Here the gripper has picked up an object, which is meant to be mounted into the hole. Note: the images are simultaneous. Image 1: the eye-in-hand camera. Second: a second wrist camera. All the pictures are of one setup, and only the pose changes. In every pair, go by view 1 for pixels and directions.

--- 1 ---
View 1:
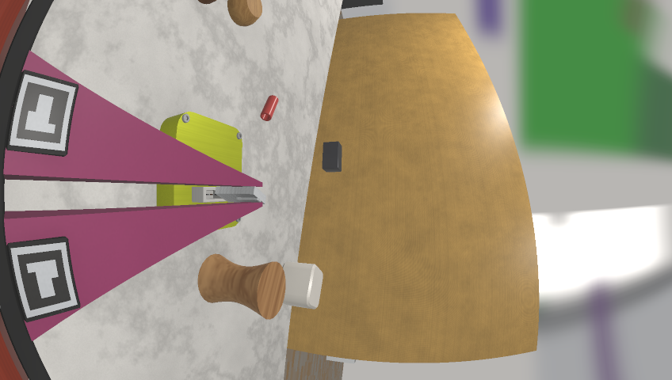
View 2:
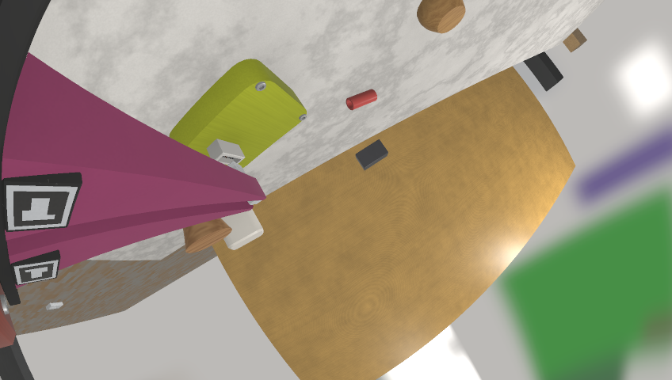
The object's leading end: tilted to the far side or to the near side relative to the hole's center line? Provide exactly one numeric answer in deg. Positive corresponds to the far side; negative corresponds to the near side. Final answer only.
-9
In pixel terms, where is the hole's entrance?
(215,194)
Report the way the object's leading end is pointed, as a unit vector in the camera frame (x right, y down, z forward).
[-0.99, -0.01, 0.10]

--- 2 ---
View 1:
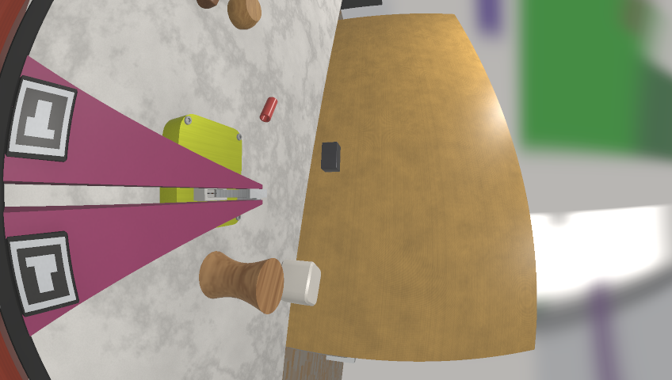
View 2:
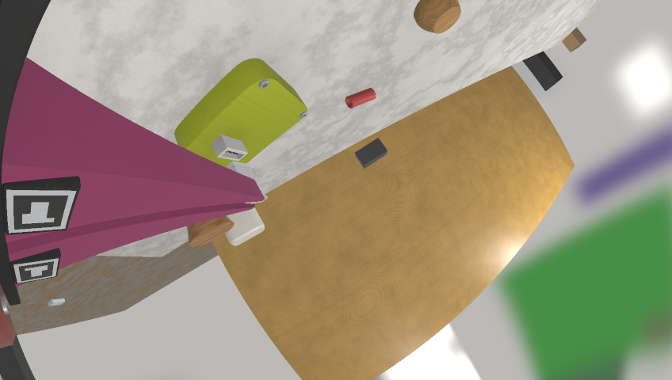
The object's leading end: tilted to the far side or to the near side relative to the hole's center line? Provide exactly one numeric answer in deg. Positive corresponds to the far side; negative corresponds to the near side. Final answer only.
0
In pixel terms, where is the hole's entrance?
(216,193)
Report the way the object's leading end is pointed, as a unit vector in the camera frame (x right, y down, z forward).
[-0.97, 0.01, 0.25]

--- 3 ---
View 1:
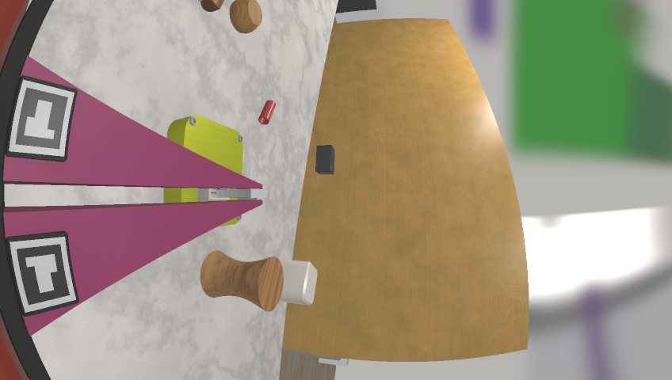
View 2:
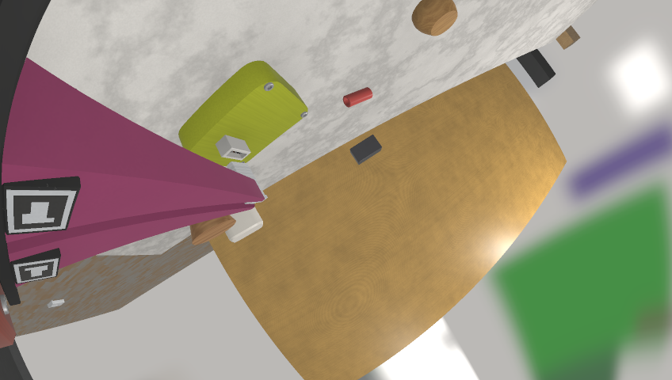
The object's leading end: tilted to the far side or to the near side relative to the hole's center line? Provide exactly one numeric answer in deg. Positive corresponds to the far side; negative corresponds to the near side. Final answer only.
0
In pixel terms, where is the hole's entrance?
(220,193)
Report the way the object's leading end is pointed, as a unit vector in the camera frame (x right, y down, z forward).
[-0.98, 0.01, 0.22]
